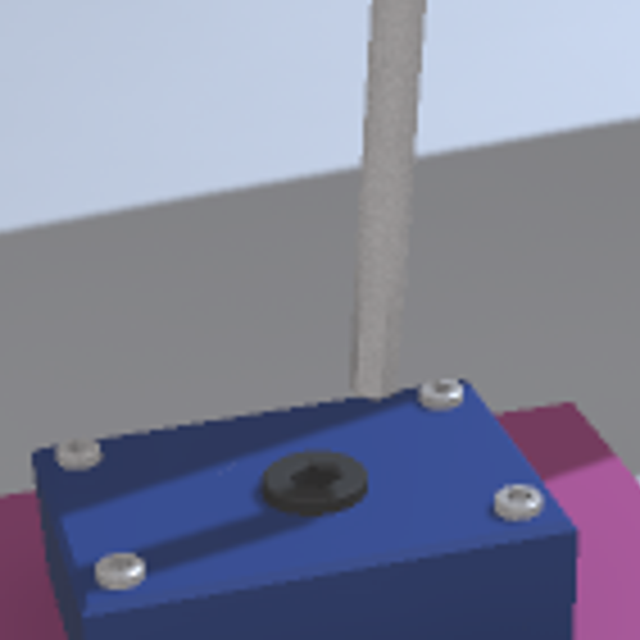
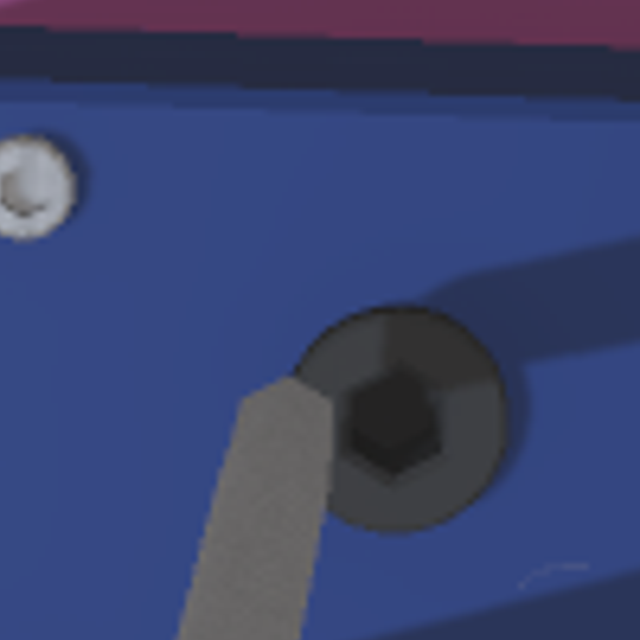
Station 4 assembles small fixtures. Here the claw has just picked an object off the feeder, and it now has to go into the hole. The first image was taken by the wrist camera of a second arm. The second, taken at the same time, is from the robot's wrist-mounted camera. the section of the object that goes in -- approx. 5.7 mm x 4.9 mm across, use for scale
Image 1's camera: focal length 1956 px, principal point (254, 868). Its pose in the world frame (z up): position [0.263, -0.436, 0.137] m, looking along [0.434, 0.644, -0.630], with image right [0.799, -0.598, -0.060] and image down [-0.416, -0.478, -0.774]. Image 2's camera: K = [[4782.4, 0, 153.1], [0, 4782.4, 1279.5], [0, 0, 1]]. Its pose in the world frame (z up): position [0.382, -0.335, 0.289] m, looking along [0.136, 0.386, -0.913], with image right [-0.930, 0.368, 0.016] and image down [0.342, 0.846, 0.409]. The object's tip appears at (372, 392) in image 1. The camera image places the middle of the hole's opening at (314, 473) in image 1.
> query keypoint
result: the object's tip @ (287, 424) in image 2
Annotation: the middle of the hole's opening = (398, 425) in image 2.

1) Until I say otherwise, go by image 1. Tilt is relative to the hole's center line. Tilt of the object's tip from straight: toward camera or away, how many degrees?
Toward, 5°
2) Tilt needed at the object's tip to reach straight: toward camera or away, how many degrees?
Away, 5°
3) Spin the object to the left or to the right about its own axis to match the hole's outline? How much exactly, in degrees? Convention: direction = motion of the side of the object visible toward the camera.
left, 2°
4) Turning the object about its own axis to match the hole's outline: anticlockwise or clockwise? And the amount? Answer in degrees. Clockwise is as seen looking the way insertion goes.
clockwise, 2°
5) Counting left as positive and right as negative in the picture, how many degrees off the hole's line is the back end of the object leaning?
-5°
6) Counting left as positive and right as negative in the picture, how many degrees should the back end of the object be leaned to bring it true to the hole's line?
5°
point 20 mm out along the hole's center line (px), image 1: (306, 313)
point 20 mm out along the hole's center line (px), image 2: (422, 519)
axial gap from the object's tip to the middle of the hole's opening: 10.4 mm
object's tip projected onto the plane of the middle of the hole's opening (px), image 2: (279, 379)
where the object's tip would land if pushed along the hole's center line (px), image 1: (374, 474)
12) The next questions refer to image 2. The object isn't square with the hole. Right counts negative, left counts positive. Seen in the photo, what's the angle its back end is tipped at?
6°
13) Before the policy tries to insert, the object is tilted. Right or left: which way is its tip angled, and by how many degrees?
Right, 6 degrees
